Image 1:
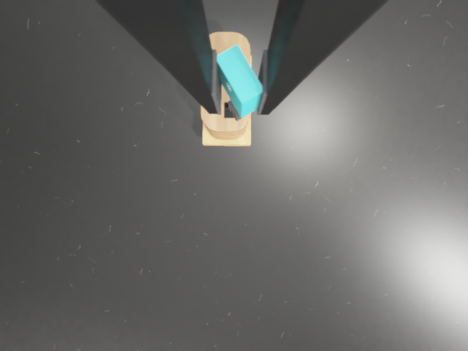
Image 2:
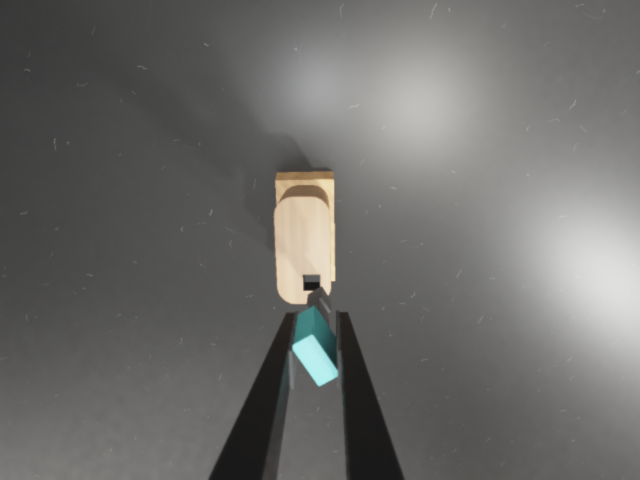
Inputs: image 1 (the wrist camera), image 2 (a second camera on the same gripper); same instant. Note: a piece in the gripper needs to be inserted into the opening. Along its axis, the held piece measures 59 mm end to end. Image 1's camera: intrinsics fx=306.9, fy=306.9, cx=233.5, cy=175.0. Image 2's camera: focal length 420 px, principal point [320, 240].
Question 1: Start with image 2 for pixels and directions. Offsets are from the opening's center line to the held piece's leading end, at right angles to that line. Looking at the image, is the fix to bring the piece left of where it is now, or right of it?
The fix is to bring it left.
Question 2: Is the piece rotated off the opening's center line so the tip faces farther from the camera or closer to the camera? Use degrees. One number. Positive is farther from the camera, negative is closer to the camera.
-0.1
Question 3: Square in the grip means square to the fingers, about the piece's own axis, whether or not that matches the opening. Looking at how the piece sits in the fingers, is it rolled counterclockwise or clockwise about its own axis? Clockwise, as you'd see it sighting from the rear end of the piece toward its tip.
counterclockwise
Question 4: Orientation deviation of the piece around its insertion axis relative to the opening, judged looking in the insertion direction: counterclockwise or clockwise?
counterclockwise
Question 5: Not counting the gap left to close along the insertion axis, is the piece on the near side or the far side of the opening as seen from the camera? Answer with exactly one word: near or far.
far
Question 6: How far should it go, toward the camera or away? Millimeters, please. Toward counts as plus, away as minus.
+2.7 mm
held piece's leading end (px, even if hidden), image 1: [239, 111]
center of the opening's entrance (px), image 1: [232, 110]
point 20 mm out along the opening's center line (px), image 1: [231, 101]
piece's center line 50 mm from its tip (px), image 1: [239, 82]
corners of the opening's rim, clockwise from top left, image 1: [224, 102], [239, 102], [239, 117], [224, 117]
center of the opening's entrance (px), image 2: [311, 282]
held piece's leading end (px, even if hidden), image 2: [319, 295]
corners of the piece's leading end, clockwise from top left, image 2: [309, 293], [321, 286], [328, 297], [317, 304]
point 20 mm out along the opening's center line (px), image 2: [310, 298]
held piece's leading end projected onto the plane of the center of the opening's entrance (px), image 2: [319, 288]
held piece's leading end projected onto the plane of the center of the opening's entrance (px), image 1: [238, 115]
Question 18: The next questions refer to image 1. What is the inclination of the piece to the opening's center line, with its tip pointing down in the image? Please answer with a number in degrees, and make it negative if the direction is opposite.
-0.1
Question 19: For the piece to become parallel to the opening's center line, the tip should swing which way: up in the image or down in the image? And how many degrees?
down, 0.1°
